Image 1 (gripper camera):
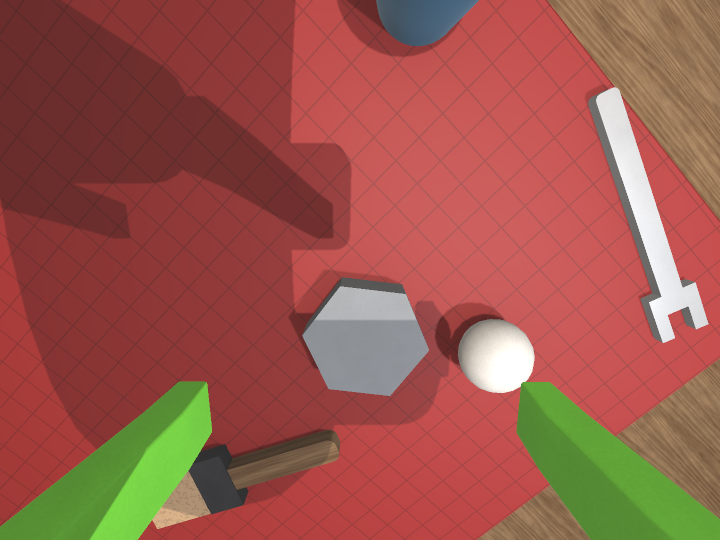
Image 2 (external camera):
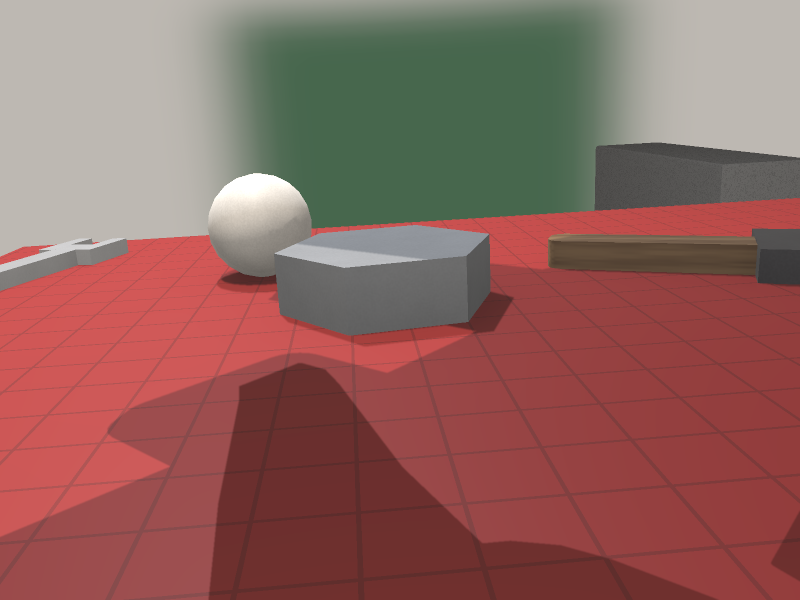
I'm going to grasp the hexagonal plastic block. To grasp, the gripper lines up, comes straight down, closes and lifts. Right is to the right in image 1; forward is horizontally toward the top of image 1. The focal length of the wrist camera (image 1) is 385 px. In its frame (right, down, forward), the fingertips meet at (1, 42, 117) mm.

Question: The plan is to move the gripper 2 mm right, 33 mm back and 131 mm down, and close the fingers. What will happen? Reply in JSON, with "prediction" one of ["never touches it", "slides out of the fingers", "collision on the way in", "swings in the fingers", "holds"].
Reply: {"prediction": "holds"}
